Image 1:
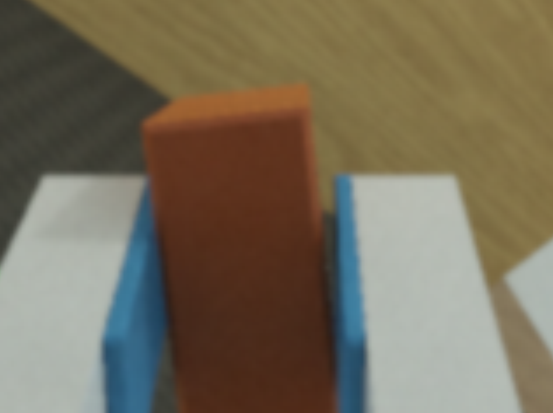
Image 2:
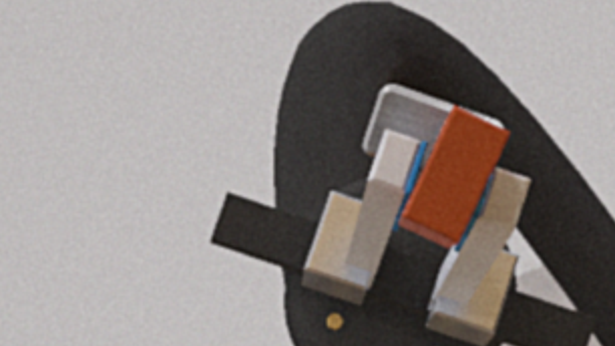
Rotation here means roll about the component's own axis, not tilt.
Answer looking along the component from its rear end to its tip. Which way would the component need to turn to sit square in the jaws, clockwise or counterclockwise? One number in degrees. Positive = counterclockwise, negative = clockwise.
-6.3
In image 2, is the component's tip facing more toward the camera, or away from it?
toward
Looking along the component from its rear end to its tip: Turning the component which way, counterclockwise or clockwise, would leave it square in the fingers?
clockwise
